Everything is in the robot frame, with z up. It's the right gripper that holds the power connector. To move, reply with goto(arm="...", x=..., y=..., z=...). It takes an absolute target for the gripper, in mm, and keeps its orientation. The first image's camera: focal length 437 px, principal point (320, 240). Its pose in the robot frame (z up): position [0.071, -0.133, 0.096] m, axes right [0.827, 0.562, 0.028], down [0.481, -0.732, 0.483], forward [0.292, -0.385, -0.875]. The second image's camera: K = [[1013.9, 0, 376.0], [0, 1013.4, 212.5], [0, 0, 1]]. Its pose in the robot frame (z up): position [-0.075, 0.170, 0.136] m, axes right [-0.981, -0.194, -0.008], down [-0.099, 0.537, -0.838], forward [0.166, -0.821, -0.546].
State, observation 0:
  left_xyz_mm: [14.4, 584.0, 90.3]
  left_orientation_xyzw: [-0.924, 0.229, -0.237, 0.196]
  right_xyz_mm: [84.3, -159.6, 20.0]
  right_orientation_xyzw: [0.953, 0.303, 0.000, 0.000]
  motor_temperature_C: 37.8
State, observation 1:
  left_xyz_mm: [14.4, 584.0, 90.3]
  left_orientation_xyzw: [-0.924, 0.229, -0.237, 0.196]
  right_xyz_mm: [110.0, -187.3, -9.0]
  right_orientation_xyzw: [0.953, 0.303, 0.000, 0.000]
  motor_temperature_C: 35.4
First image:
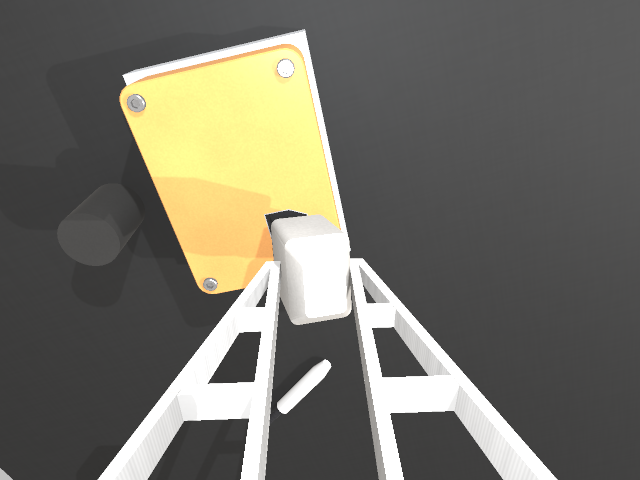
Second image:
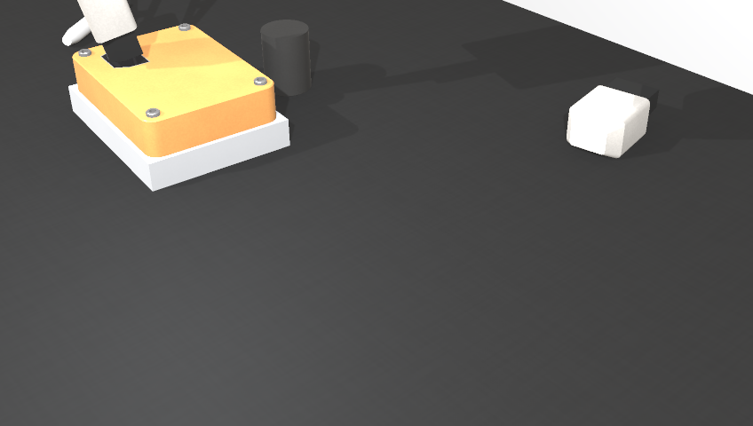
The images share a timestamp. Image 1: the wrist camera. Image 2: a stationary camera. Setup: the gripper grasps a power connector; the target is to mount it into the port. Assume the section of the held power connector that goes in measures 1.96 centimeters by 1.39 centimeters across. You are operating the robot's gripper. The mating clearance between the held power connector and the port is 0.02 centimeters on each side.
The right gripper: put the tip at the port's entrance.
goto(arm="right", x=109.9, y=-187.4, z=-13.9)
